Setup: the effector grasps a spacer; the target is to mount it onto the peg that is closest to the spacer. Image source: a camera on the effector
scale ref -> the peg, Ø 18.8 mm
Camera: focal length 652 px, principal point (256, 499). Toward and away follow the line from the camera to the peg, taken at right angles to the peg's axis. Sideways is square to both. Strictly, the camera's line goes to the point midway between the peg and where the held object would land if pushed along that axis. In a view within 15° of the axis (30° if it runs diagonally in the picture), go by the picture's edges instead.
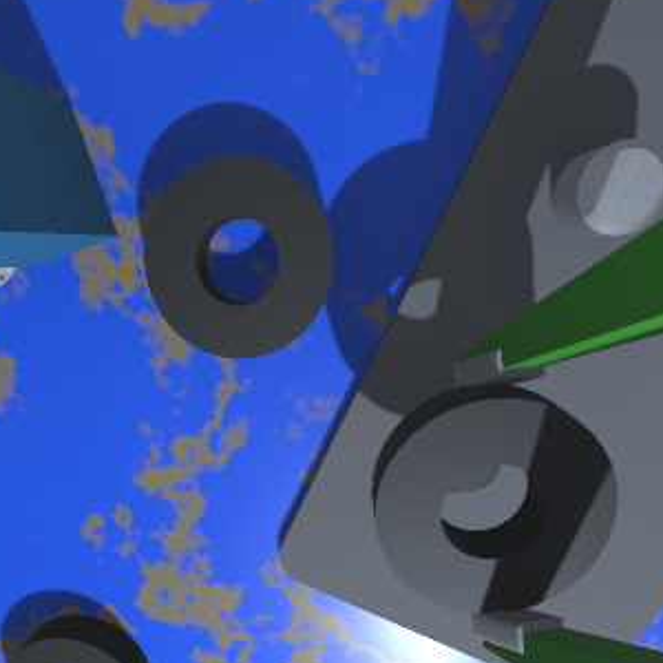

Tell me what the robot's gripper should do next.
It's lined up and straight, so slide it straight on.
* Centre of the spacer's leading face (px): (478, 487)
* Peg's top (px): (464, 463)
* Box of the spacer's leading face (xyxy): [371, 382, 590, 581]
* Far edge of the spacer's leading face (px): (526, 569)
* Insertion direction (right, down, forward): [0.11, -0.36, 0.93]
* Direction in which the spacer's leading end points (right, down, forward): [0.11, -0.36, 0.92]
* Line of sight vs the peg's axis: 21.0°
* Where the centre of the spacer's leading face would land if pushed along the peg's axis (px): (464, 463)
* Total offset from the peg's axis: 0.1 mm
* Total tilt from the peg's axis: 0.1°
